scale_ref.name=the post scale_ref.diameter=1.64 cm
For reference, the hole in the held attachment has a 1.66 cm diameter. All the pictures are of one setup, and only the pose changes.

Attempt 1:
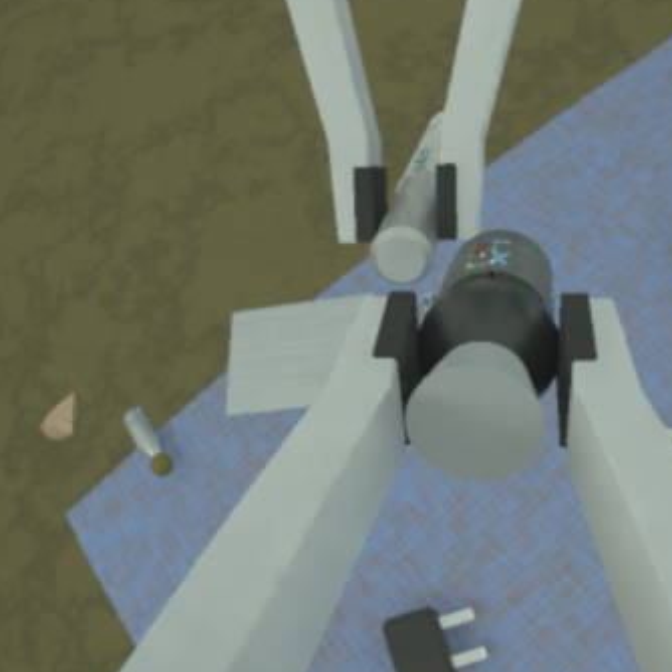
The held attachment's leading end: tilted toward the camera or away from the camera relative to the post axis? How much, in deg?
0 deg
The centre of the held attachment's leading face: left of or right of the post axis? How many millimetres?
Right, 25.1 mm
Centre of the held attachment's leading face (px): [501, 277]
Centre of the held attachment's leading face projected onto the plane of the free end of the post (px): [502, 266]
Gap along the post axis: 6.5 mm

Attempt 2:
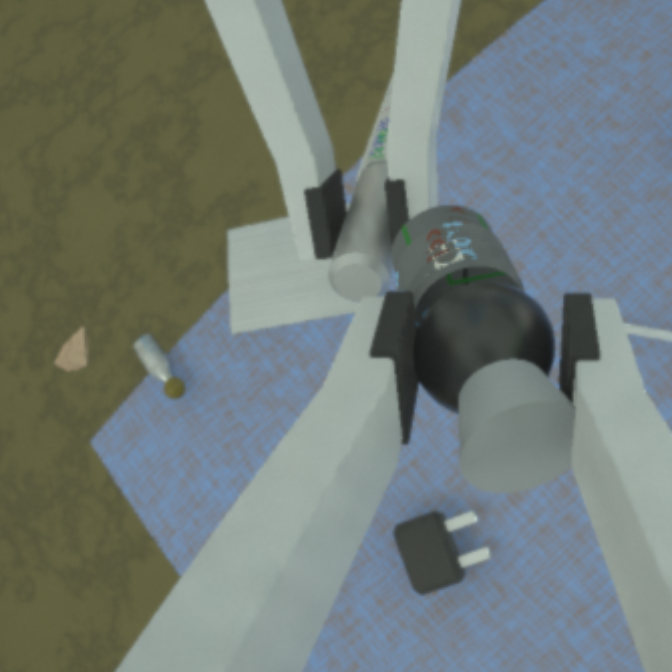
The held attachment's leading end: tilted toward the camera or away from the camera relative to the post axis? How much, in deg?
Away, 5 deg
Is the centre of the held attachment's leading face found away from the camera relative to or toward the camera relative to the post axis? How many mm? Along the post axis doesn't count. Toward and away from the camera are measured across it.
Toward, 20.4 mm
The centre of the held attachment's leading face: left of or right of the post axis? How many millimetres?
Right, 19.0 mm
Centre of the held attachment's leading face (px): [443, 249]
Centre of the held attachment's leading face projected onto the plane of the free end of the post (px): [445, 233]
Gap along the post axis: 6.8 mm

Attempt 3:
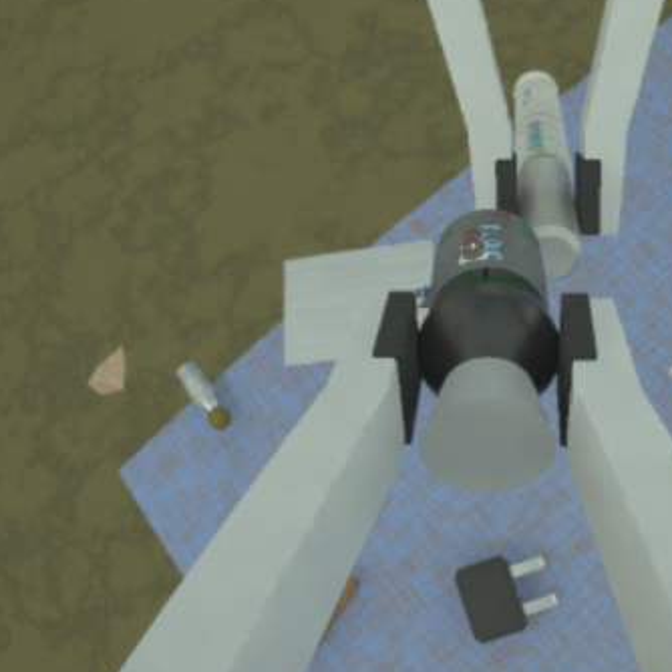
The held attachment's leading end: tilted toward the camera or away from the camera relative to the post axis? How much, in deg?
Toward, 2 deg
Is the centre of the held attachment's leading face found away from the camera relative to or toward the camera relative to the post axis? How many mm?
Toward, 5.1 mm
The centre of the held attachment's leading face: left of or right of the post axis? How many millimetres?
Left, 14.9 mm
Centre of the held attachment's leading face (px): [488, 254]
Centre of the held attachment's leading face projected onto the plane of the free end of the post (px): [489, 240]
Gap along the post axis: 7.3 mm

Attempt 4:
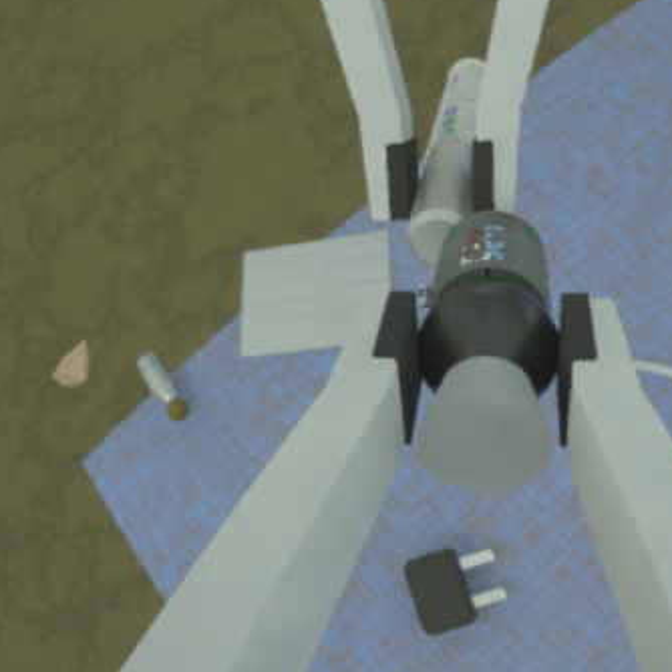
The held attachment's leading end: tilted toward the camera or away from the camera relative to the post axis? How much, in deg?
Toward, 1 deg
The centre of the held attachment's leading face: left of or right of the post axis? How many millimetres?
Right, 13.4 mm
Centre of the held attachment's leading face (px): [492, 255]
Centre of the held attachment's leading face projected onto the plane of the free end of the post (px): [493, 244]
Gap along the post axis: 5.6 mm

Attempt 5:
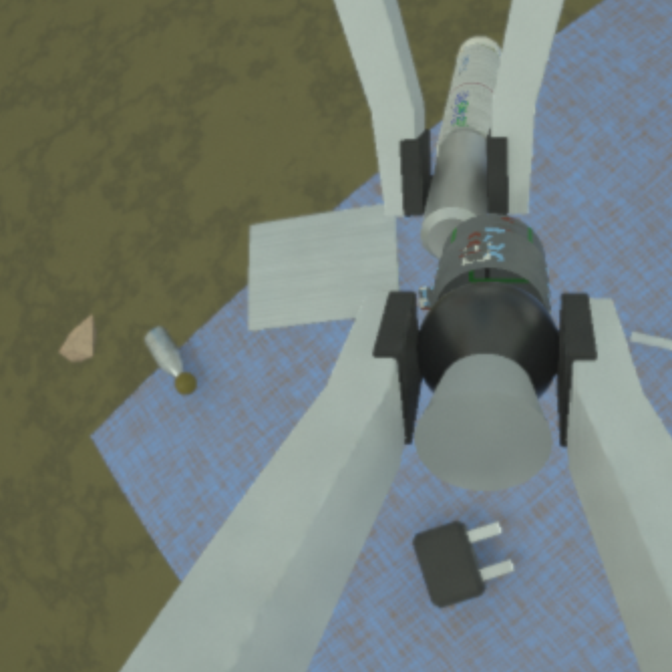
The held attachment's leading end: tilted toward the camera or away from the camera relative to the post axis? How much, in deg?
Away, 4 deg
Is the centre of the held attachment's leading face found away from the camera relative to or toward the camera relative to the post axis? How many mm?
Away, 0.7 mm
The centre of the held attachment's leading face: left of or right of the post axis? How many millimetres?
Right, 10.2 mm
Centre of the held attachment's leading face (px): [493, 259]
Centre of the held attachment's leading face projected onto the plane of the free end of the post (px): [494, 246]
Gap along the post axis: 5.9 mm

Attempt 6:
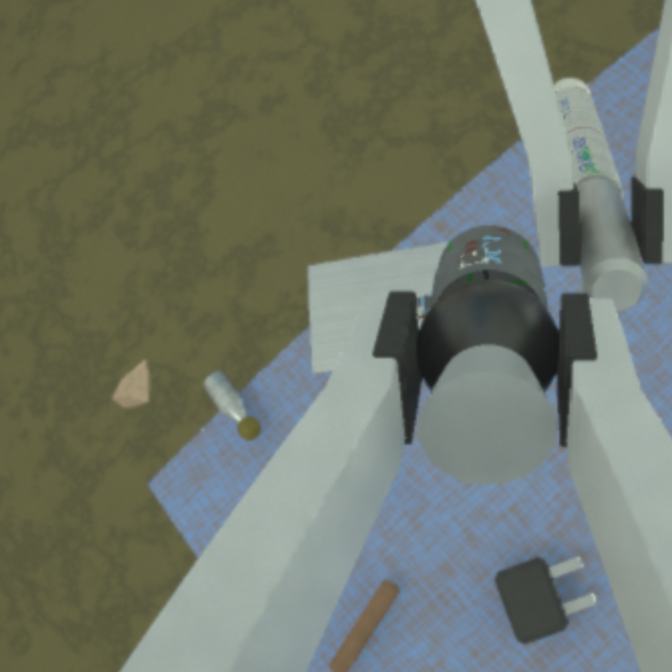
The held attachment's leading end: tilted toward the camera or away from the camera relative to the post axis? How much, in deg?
Away, 7 deg
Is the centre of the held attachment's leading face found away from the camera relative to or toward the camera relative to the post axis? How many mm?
Toward, 10.1 mm
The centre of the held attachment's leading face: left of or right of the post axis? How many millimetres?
Left, 30.5 mm
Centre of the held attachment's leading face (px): [489, 272]
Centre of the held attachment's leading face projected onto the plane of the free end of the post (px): [489, 268]
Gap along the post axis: 1.7 mm

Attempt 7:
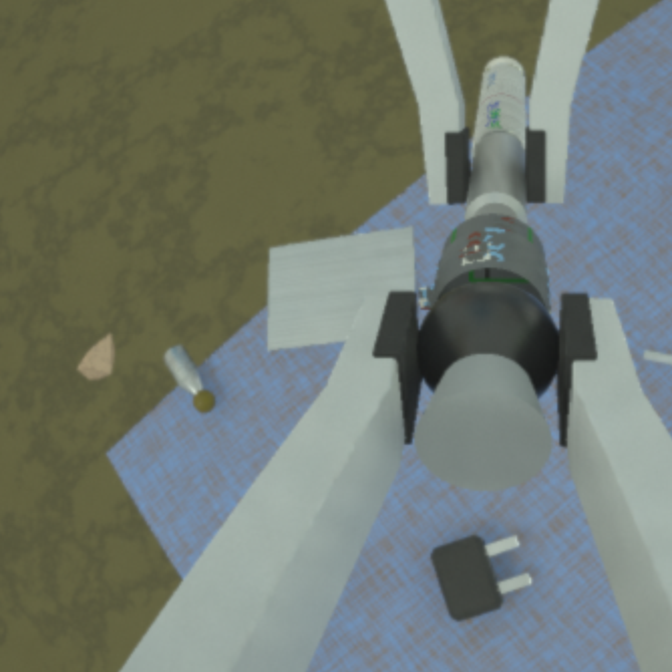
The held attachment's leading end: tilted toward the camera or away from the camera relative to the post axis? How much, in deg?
0 deg
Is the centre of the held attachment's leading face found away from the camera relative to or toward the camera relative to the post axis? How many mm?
0.0 mm
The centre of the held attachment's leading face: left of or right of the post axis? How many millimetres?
0.0 mm
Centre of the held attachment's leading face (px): [493, 259]
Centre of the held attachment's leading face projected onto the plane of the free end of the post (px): [495, 224]
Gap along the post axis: 19.1 mm

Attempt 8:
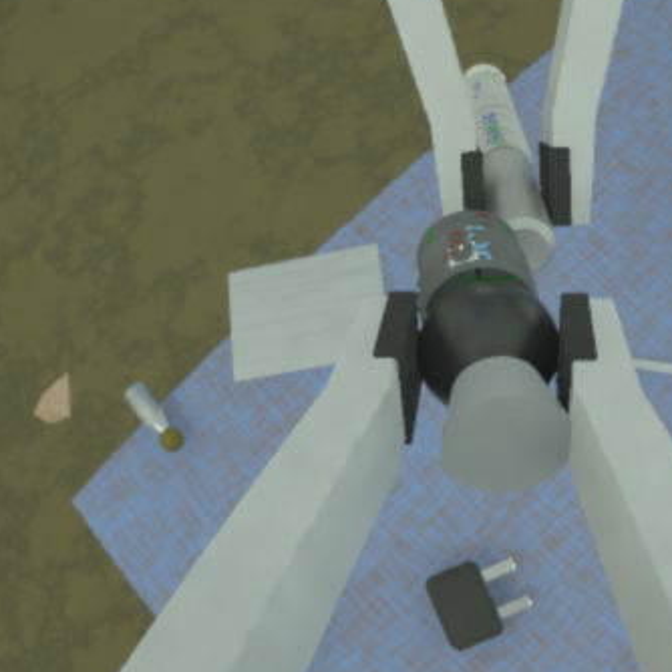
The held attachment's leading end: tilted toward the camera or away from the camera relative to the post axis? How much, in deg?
Toward, 3 deg
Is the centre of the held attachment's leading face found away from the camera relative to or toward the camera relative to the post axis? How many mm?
Toward, 2.0 mm
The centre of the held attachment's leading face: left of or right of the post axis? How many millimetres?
Left, 13.1 mm
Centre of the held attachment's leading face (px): [468, 255]
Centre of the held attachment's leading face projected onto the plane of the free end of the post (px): [468, 253]
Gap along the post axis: 1.0 mm
